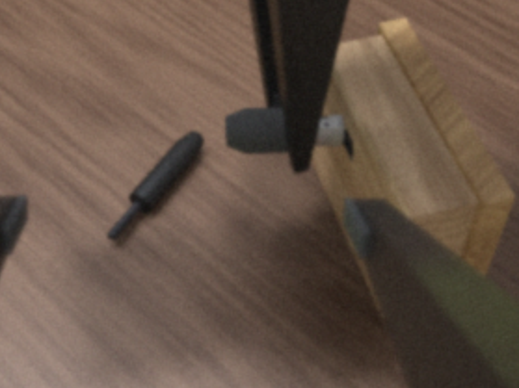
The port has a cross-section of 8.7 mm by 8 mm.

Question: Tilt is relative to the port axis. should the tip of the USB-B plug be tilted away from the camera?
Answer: yes
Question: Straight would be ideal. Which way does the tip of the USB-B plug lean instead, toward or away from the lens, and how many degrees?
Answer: Toward the lens, 8°
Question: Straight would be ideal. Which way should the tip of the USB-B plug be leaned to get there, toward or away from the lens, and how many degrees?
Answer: Away from the lens, 8°
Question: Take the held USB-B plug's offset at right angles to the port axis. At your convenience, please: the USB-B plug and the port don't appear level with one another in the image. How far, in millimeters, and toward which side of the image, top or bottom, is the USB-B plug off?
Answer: Toward the top, 4.9 mm
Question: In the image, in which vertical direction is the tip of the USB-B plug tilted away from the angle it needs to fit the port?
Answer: Down
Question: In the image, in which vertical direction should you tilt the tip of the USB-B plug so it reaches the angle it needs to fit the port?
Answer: Up
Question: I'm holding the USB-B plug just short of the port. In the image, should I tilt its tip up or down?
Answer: Up
